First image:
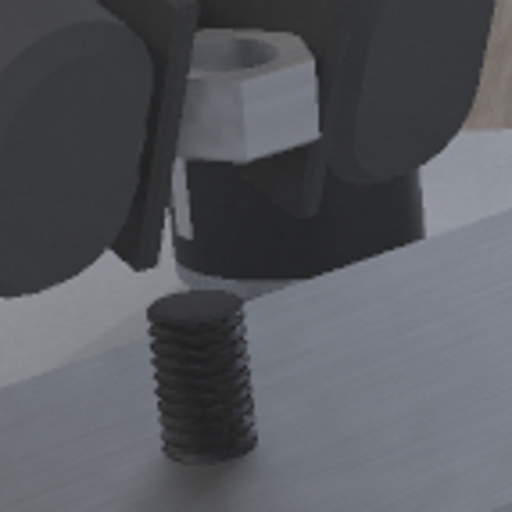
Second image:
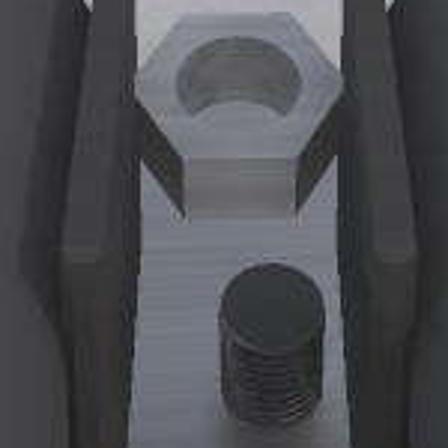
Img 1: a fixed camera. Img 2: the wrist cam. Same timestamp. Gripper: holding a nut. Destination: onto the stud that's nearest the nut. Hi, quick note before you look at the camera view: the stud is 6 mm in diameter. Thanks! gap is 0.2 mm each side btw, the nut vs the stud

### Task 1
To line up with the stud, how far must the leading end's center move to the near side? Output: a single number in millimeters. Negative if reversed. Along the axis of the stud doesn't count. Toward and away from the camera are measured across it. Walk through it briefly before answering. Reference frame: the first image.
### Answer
The first image: leading end at (231, 135), stud at (194, 303)
The second image: leading end at (238, 147), stud at (272, 306)
Let g be the gap along the axis, d the offset away from the first image's camera, and s the offset to the right in the first image
s ≈ 3.2 mm
In the first image it looks 9.8 mm out along the axis: 0.95 g + 0.3 d = 9.8
In the second image it looks 8.1 mm out along the axis: 0.52 g - 0.7 d + 0.49 s = 8.1
Solving: g = 10.7 mm, d = -1.4 mm
Final answer: -1.4
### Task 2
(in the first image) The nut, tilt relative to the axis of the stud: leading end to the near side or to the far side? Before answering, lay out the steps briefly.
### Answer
If it were straight, the nut would be seen about 75° from end-on
It's seen about 71° from end-on
Its upper end leans 75 - 71 = 4° to the near side, so its leading end points to the far side
Final answer: far side
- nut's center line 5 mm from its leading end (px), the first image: (225, 56)
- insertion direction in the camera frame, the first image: [0.03, 0.94, 0.33]
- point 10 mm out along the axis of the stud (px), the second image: (272, 203)
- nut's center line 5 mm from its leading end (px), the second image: (238, 84)
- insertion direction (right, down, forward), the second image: [0.01, 0.64, 0.77]
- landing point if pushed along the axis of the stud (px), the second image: (239, 259)
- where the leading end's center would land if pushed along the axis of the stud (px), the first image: (249, 305)
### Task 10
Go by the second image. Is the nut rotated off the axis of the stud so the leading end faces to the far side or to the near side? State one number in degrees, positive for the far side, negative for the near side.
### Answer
-4
